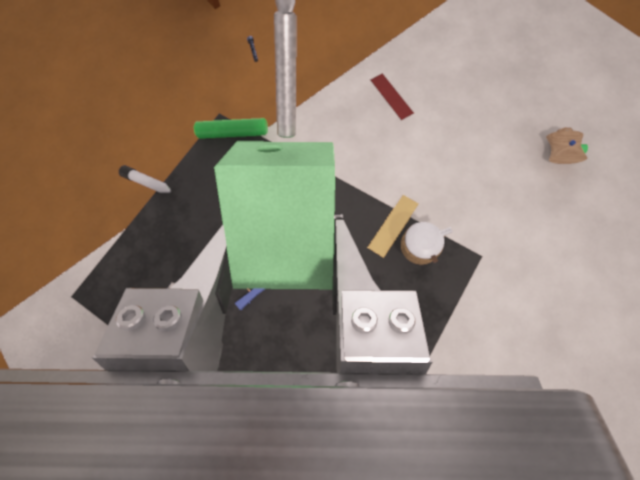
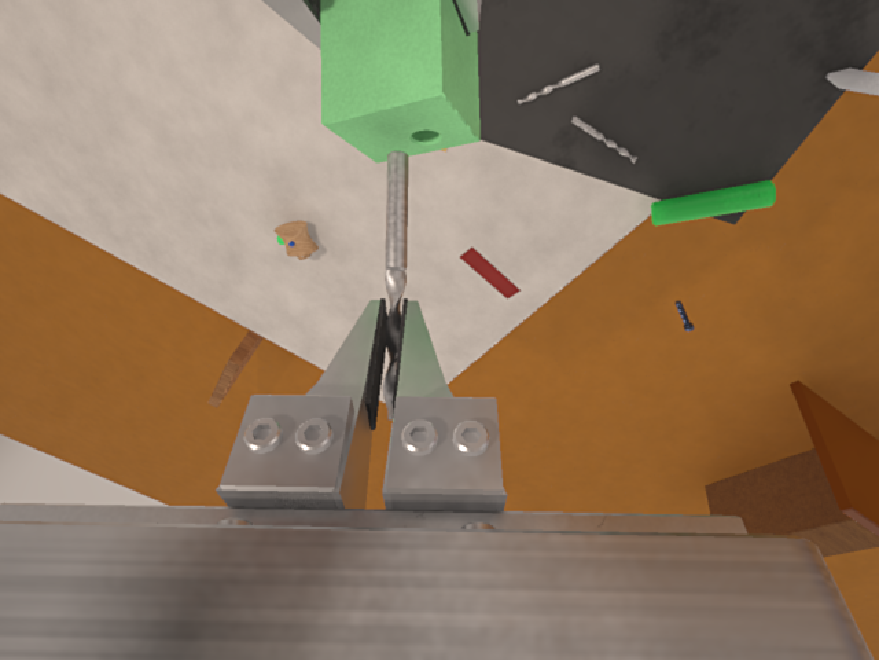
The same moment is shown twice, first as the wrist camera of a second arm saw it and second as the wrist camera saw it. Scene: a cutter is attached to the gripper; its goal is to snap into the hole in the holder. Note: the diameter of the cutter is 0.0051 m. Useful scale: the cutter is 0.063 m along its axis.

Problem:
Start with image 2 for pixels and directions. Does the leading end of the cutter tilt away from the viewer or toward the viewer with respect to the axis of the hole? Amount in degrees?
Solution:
0°

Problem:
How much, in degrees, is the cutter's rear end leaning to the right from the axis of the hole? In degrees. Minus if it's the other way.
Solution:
-2

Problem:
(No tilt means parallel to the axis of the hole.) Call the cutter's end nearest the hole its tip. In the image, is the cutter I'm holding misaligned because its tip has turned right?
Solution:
Yes

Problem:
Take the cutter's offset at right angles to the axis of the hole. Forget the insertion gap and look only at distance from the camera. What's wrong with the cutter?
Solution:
Too close to the camera.
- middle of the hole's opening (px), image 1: (269, 148)
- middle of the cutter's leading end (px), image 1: (286, 136)
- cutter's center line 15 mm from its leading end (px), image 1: (285, 75)
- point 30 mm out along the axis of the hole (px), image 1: (260, 26)
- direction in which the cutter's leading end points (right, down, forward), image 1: [-0.04, 0.86, 0.51]
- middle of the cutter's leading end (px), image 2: (398, 154)
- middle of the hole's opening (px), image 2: (425, 137)
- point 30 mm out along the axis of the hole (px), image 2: (428, 260)
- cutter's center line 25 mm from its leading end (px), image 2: (396, 257)
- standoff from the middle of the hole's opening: 4 mm
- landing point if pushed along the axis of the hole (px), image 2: (397, 136)
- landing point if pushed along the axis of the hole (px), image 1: (287, 152)

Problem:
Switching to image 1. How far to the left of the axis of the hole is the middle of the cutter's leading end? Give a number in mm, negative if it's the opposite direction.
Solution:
-5
